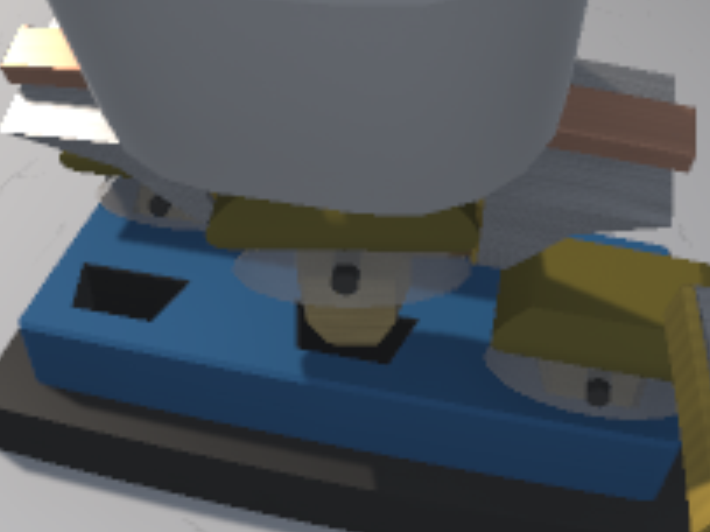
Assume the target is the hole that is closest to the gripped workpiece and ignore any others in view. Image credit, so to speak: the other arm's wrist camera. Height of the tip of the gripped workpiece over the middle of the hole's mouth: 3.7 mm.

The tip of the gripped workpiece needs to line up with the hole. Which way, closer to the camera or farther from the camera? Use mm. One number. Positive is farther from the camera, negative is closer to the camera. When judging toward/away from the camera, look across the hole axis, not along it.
+4

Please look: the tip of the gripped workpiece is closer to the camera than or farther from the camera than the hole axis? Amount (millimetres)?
Closer, 4 mm

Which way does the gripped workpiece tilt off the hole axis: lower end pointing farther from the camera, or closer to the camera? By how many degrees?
0 degrees

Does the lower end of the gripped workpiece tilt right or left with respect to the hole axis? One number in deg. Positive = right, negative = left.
+4

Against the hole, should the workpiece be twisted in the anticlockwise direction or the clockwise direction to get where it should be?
clockwise
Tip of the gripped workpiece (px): (353, 332)
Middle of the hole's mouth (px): (349, 331)
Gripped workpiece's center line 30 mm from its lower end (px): (349, 238)
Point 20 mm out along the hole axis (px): (351, 272)
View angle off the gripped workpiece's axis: 46 degrees
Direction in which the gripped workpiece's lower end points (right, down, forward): [0.07, 0.72, 0.69]
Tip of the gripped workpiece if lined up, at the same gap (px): (350, 321)
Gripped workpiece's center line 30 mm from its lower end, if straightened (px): (357, 238)
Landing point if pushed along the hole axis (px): (353, 343)
